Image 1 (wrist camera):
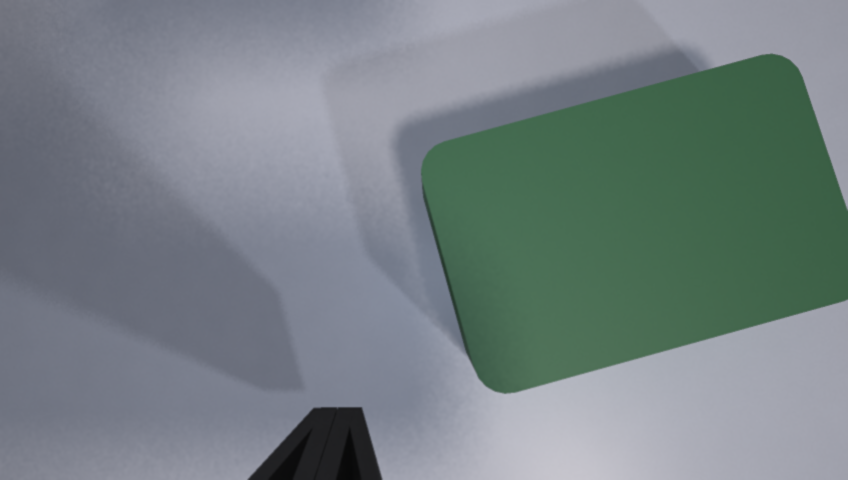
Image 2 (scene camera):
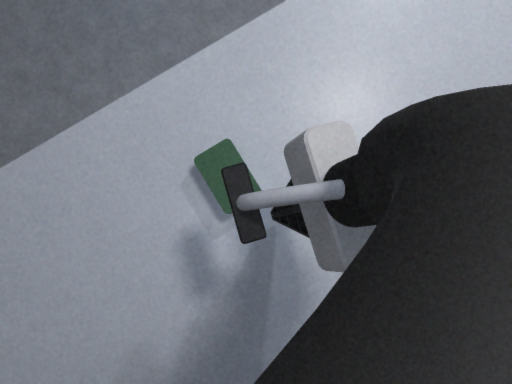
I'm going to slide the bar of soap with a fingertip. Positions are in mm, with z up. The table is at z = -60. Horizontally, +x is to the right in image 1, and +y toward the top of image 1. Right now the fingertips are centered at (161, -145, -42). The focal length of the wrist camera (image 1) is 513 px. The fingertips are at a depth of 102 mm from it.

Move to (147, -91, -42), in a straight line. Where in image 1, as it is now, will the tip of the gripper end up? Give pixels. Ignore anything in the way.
(274, 179)

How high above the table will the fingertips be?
18 mm

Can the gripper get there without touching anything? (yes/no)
yes
